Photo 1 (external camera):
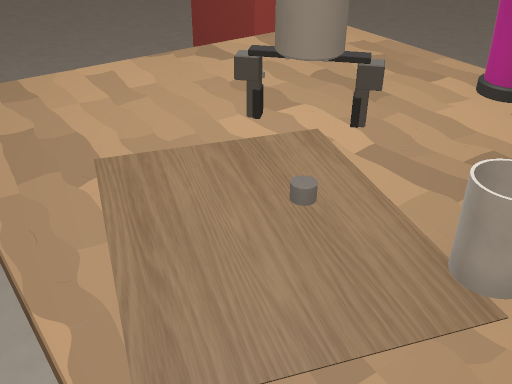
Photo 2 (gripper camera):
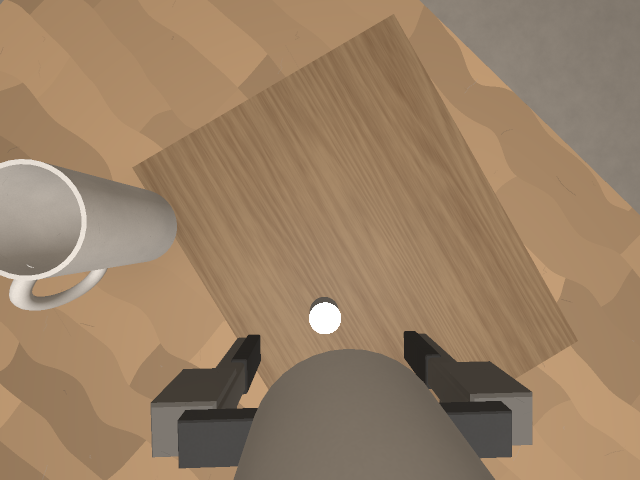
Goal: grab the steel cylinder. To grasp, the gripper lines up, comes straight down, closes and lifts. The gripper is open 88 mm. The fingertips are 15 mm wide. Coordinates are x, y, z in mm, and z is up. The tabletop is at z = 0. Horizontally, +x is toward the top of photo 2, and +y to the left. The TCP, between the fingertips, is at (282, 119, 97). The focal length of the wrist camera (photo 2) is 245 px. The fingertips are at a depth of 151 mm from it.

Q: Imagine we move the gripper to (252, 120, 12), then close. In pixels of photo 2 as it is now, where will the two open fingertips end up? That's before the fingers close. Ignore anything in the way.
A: (279, 338) and (370, 336)

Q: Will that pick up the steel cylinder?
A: No.
